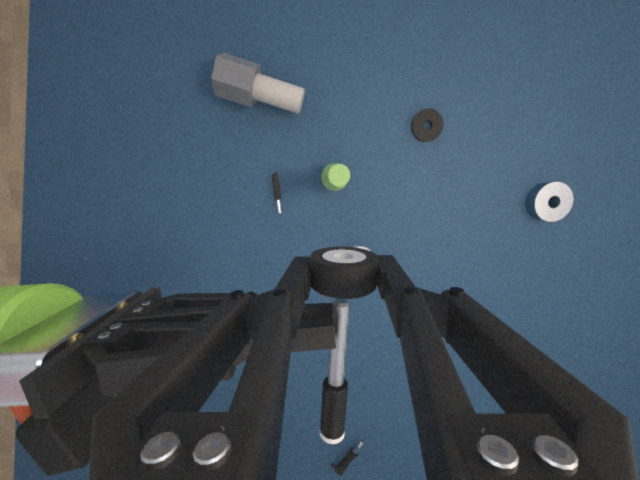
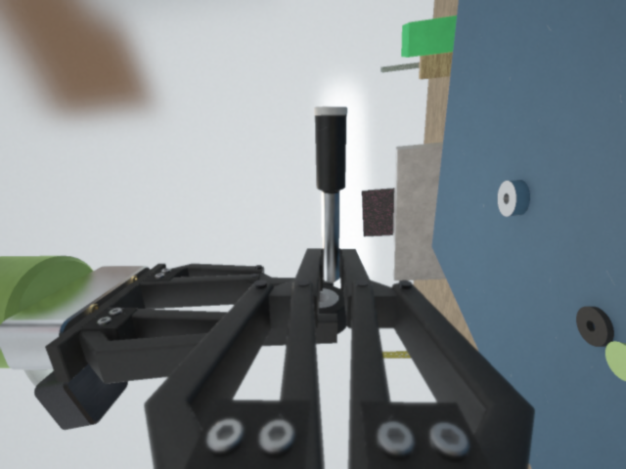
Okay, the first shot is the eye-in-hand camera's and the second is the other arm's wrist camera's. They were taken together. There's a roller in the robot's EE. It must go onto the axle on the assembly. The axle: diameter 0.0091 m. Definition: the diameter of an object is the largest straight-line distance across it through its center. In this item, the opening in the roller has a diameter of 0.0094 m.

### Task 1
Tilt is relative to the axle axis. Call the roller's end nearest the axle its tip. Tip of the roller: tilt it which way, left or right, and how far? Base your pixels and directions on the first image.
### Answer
2° to the left
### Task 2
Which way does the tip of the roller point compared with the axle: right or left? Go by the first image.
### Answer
Right
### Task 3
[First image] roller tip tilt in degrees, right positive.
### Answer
2
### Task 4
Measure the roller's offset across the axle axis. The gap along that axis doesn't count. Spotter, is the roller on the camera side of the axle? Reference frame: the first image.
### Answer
Yes
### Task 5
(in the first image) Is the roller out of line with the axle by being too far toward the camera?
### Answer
Yes
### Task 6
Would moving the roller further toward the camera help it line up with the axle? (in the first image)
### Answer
No
